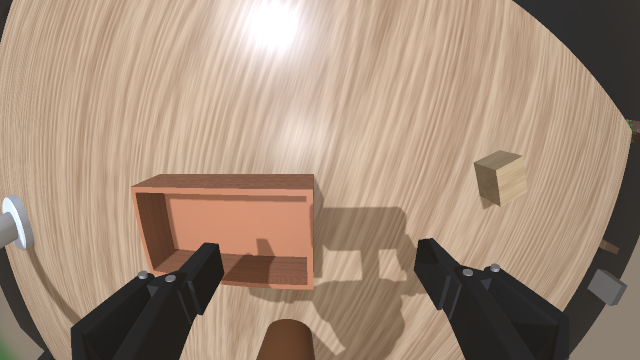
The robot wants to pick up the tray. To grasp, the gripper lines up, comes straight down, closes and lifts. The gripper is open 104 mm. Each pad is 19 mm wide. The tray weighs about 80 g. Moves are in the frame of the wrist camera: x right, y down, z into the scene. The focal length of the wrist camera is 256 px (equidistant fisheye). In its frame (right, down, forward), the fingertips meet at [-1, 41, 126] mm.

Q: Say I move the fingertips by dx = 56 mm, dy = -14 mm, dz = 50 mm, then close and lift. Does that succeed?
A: No
